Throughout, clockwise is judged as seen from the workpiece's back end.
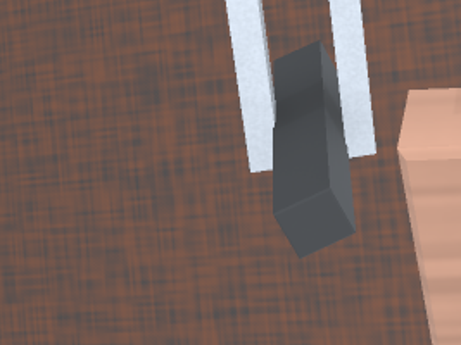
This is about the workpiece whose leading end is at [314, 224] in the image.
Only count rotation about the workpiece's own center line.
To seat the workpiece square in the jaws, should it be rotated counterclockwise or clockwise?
Counterclockwise
